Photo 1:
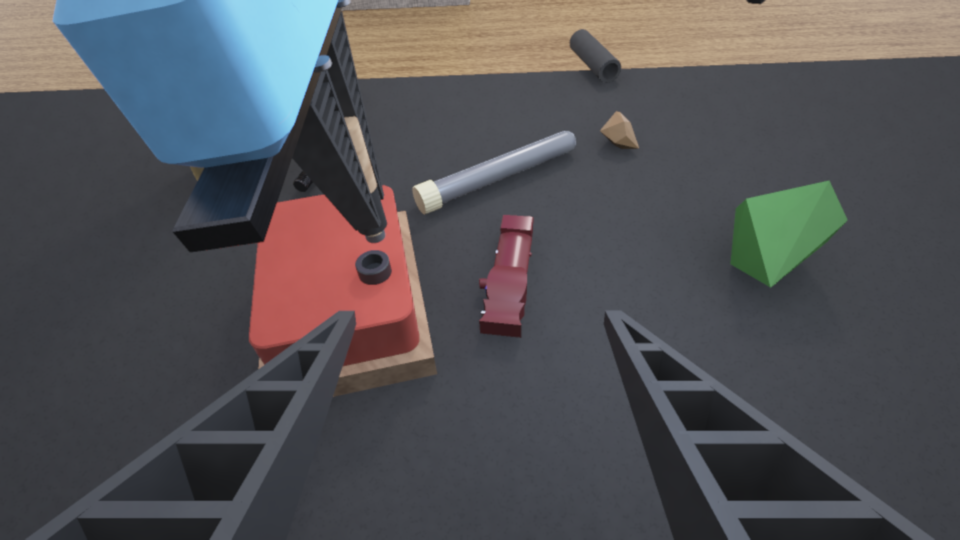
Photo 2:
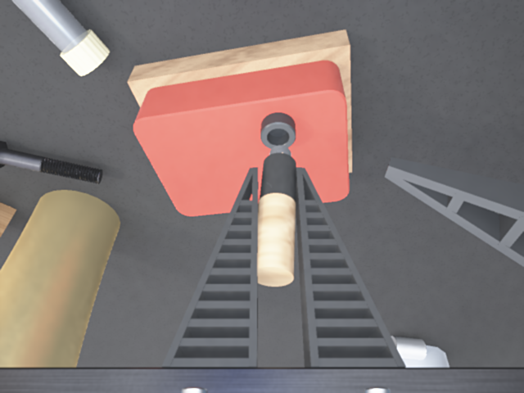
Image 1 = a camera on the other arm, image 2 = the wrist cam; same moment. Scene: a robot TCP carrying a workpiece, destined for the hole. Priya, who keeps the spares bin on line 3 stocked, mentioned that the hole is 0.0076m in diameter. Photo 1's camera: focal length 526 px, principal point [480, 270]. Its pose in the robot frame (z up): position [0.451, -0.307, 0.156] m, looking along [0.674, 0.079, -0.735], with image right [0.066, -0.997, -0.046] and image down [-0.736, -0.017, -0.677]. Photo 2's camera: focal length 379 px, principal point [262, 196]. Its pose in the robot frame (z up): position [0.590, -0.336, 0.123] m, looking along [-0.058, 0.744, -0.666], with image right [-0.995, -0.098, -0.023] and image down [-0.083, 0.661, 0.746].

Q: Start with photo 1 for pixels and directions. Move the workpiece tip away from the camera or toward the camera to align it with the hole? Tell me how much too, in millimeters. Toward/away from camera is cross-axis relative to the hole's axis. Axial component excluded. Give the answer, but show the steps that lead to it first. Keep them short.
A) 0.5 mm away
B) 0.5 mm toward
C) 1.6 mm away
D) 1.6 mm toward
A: Photo 1: tip at [375, 237], hole at [371, 261]
Photo 2: tip at [280, 152], hole at [278, 137]
Let g be the gap along the axis, d the offset away from photo 1's camera, and s the offset to the right in photo 1
s ≈ 3.5 mm
In photo 1 it looks 7.5 mm out along the axis: 0.71 g + 0.7 d - 0.01 s = 7.5
In photo 2 it looks 0.7 mm across the axis (right is positive): -0.97 d - 0.25 s = 0.7
Solving: g = 12.2 mm, d = -1.6 mm
=> C

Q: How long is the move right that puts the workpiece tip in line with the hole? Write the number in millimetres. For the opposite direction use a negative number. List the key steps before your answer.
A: Tip at [375, 237], hole at [371, 261]
Gap along the axis ≈ 12.2 mm
Pushed straight in, it lands at [382, 261]
Its miss has a component of 10.0 px right
Scale that way ≈ 2.83 px/mm
Offset = 10.0 / 2.83 = 3.5 mm
=> -3.5
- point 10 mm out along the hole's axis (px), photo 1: [366, 241]
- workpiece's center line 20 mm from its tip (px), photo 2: [277, 203]
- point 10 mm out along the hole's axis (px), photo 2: [278, 157]
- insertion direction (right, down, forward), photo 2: [0.02, -0.75, 0.67]
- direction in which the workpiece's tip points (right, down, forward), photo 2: [0.08, -0.78, 0.62]
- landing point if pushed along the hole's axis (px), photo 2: [280, 128]

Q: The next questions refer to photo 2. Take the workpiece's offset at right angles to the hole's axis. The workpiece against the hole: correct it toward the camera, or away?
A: away

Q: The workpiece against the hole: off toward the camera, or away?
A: toward the camera
